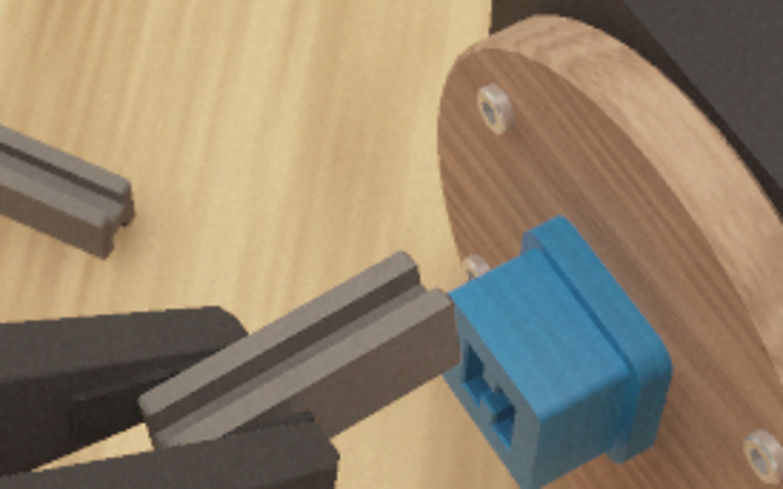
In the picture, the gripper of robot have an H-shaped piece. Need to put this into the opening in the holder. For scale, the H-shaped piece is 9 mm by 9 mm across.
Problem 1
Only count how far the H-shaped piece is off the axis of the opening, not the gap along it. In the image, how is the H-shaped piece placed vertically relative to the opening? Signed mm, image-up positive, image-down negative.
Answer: +11 mm

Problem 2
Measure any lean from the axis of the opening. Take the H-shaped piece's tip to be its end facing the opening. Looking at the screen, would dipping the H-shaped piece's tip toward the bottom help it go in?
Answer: Yes

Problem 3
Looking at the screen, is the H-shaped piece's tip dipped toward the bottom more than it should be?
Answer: No

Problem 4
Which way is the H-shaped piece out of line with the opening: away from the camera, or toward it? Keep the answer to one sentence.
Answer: It is out of line toward the camera.

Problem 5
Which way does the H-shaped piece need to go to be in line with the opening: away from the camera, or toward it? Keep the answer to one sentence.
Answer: It needs to go away from the camera.

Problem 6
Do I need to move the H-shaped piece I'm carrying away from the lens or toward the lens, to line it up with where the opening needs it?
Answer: I need to move it away from the lens.
